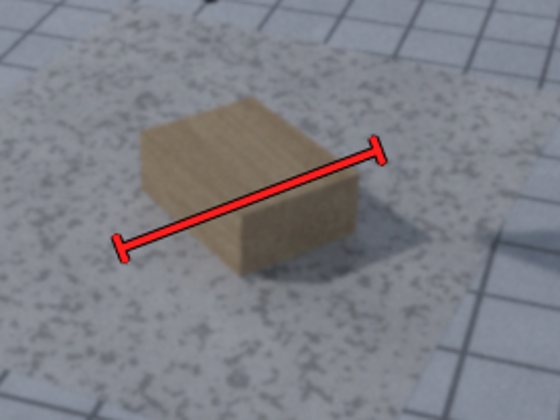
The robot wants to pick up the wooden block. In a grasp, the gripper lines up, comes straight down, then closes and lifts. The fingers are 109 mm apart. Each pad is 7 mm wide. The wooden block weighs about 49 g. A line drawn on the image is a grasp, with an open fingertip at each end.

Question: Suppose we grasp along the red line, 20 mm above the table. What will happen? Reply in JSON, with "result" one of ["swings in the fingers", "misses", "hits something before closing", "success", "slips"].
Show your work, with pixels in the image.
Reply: Open fingertips: (120, 248) and (377, 150)
Way in: clear.
The fingers overlap it by 5 mm from their tips.
Width at the pads: 50 mm
Once gripped, the pads press on it about 5° from head-on.
Weight: about 49 g
Center of mass: (246, 181), 20 mm horizontally from the middle of where it's gripped
The pads can hold that.
Answer: {"result": "success"}
